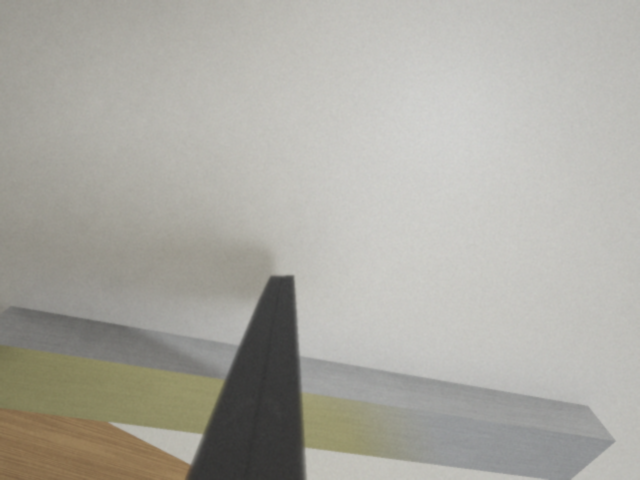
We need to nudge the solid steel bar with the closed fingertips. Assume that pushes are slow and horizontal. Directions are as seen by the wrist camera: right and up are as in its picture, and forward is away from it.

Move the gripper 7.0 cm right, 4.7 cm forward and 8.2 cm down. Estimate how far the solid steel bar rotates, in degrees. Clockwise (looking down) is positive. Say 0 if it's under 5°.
19
